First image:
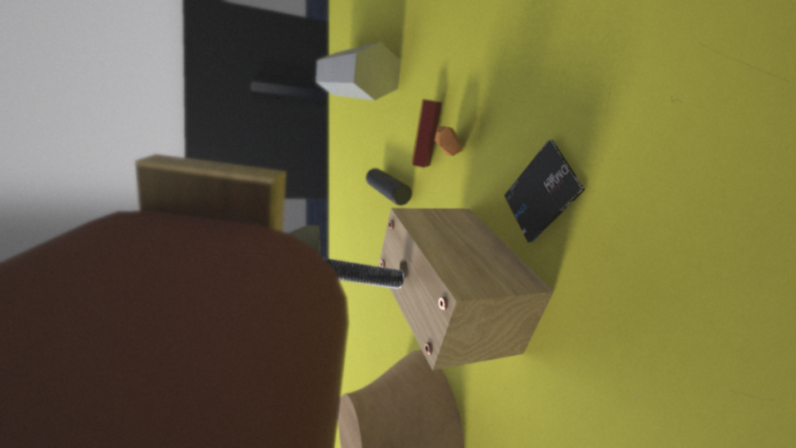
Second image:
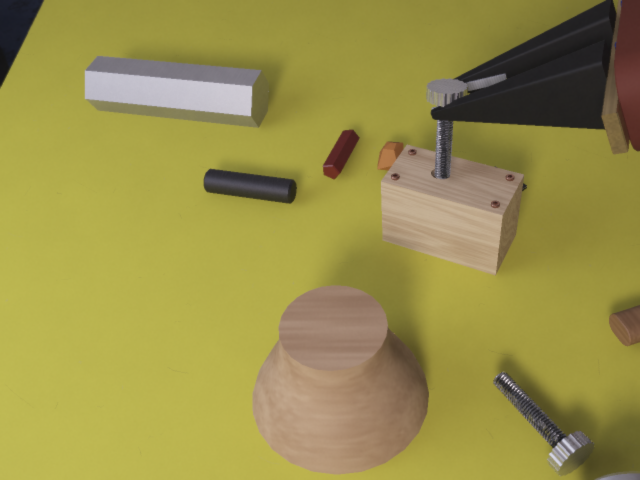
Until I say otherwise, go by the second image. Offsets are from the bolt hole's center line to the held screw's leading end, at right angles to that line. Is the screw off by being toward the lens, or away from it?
Toward the lens, 4 mm.

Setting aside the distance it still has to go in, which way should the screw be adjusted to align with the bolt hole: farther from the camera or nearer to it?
Farther

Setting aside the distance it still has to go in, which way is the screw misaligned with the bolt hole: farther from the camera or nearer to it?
Nearer

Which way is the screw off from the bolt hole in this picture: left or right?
right

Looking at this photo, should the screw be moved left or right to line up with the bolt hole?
It should be moved left.

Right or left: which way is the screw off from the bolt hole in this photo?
It's off to the right.

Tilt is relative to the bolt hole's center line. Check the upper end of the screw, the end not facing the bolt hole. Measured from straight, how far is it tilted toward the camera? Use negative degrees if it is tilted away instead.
-12°

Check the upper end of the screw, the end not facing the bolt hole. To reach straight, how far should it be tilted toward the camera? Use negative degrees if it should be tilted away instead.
12°
